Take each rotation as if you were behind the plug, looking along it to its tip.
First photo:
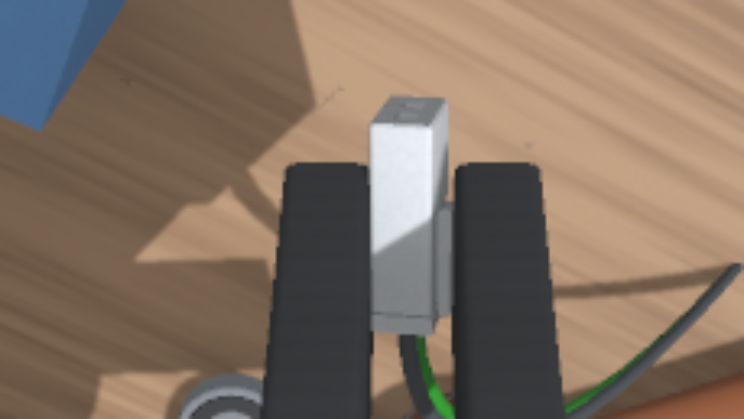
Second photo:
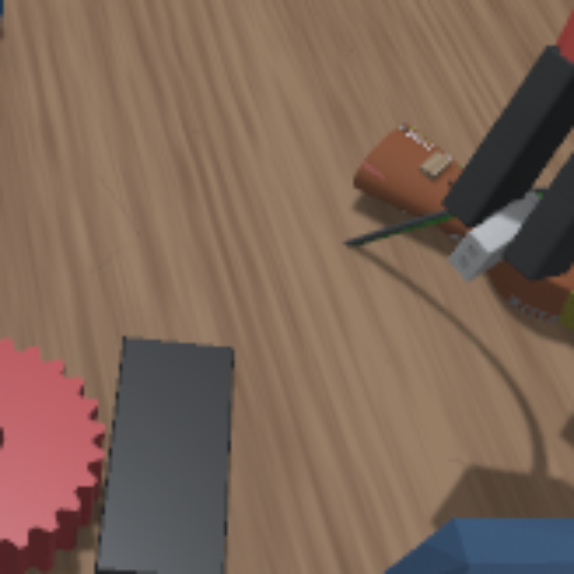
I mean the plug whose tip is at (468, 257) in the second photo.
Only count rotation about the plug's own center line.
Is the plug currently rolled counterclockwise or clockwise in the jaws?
counterclockwise

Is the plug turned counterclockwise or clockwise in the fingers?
counterclockwise
